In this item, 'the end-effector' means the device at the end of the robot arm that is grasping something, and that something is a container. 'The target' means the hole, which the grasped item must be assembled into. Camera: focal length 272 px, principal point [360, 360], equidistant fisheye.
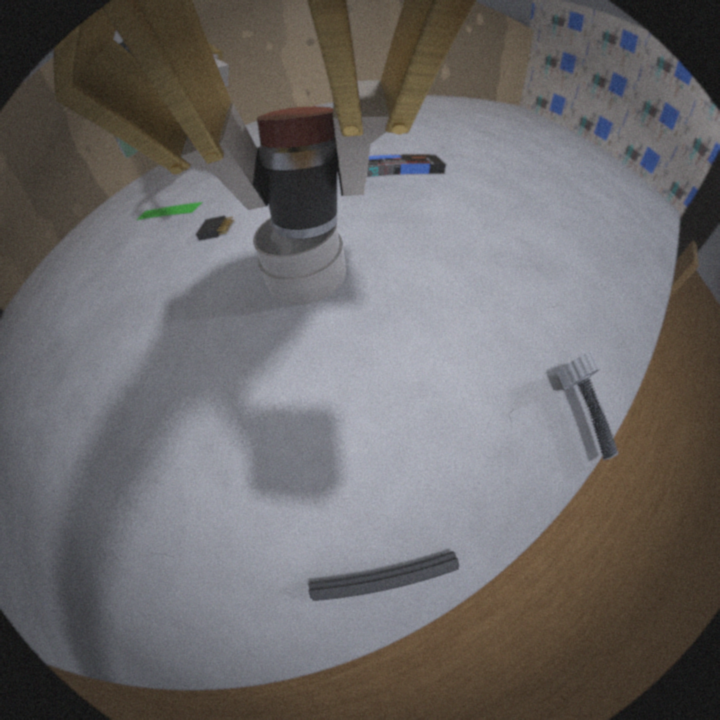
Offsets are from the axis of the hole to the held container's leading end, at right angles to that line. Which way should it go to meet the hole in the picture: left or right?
Left
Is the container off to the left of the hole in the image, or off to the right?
It's off to the right.
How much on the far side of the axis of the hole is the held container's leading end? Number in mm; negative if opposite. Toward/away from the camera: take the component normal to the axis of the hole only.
-3.9
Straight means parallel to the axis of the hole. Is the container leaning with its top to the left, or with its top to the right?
Top to the right
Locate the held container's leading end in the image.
[305, 223]
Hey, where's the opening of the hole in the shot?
[293, 228]
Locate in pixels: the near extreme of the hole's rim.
[299, 252]
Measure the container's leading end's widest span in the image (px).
57 px
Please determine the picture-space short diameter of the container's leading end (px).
29 px
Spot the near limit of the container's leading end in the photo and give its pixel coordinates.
[309, 238]
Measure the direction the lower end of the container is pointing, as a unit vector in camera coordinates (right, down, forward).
[-0.05, 0.47, 0.88]
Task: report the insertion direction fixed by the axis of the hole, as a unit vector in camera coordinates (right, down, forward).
[0.04, 0.44, 0.89]
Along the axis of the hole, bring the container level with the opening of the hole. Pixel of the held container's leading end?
[306, 229]
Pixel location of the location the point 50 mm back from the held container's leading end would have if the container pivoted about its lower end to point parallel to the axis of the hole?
[286, 132]
